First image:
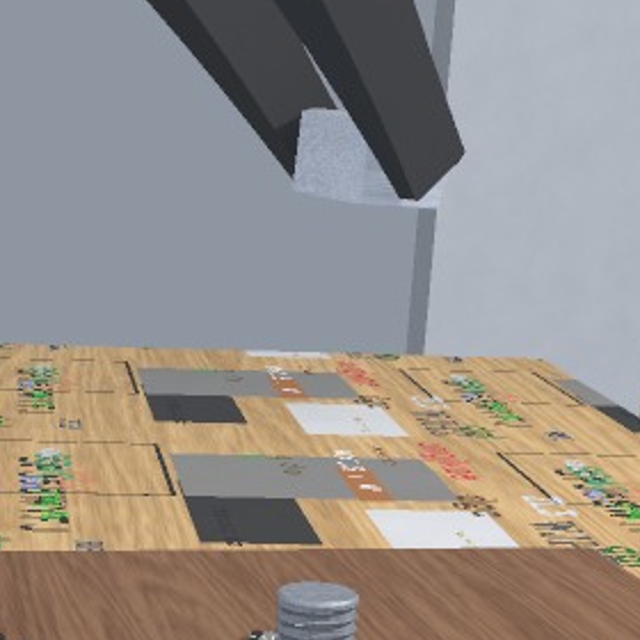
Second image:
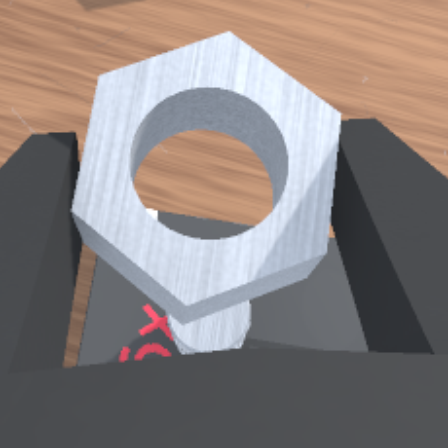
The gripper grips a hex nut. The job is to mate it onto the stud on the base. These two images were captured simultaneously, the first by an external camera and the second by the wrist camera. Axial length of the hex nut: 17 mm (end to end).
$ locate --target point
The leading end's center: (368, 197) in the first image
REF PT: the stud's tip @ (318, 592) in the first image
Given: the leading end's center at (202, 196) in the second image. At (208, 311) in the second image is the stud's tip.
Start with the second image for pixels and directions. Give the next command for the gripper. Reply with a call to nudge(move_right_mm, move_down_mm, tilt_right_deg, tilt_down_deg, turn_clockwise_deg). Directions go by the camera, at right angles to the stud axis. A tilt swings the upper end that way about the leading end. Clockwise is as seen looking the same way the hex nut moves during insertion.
nudge(0.9, 6.3, -3, 2, 0)
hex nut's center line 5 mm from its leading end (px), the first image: (372, 174)
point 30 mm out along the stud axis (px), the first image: (327, 467)
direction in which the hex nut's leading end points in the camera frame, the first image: [-0.09, 0.92, 0.37]
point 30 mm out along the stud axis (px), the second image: (208, 294)
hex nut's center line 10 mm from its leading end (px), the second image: (206, 176)
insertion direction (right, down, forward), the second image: [0.05, 0.32, 0.95]
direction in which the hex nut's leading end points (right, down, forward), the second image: [0.00, 0.36, 0.93]
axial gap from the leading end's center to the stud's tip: 90.2 mm
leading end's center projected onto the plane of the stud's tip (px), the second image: (204, 283)
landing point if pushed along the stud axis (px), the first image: (338, 588)
